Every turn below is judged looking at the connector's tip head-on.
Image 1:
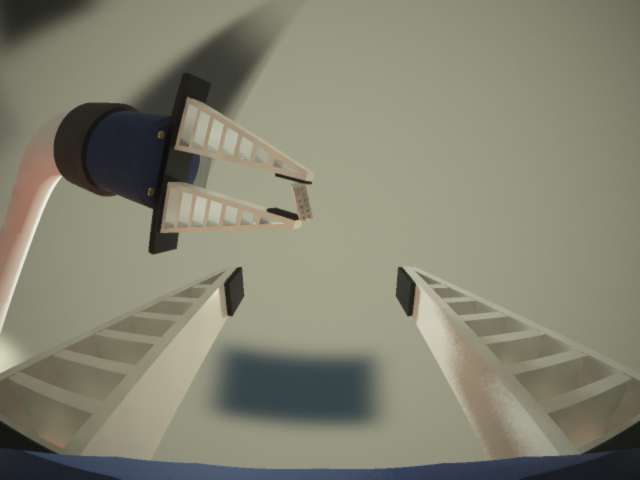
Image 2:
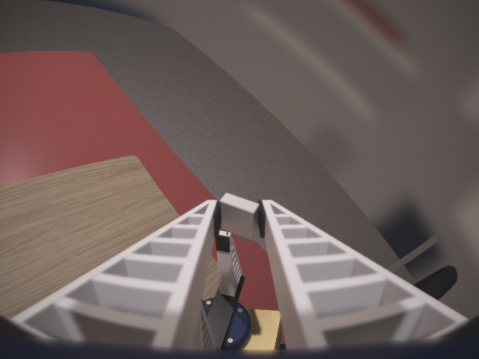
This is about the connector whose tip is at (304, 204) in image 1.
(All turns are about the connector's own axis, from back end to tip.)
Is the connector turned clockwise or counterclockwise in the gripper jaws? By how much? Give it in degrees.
27 degrees counterclockwise
